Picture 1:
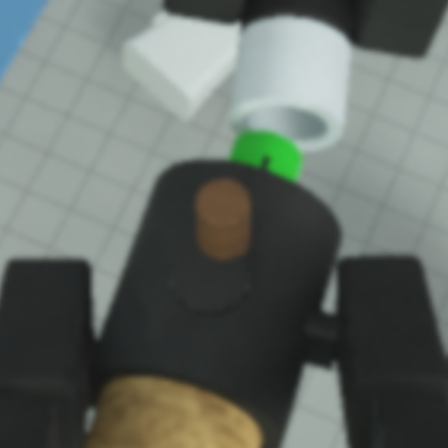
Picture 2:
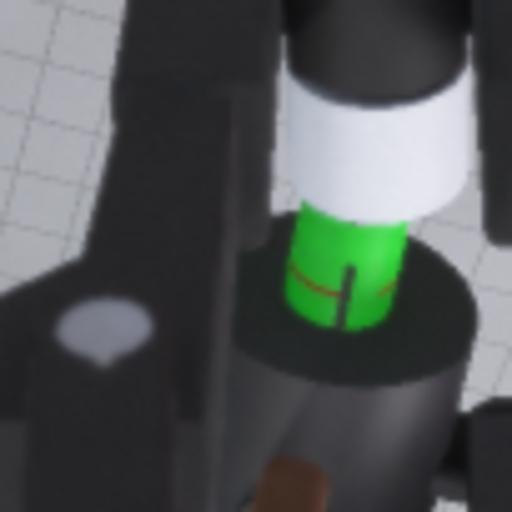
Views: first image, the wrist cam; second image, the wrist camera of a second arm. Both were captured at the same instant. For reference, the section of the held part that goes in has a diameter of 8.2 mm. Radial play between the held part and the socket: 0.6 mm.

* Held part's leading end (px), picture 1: [268, 149]
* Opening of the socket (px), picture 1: [285, 125]
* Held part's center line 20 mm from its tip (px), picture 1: [220, 298]
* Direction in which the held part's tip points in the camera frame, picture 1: [0.27, -0.86, 0.44]
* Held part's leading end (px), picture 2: [357, 196]
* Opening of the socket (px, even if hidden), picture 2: [378, 165]
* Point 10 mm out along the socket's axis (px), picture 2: [379, 268]
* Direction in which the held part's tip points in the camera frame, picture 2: [0.17, -0.86, -0.49]
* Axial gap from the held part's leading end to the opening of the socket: 3 mm
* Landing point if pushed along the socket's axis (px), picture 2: [357, 162]
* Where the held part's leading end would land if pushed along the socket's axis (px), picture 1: [271, 124]
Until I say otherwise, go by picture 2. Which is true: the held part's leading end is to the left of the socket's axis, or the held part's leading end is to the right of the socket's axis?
Left
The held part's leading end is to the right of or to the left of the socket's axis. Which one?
Left
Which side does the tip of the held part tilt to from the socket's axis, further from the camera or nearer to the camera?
Further
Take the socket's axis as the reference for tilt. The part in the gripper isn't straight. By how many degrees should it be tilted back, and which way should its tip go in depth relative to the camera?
6°, tip toward the camera
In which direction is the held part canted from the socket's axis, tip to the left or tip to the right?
Right
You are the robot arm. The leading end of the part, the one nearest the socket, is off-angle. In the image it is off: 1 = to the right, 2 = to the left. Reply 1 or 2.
1
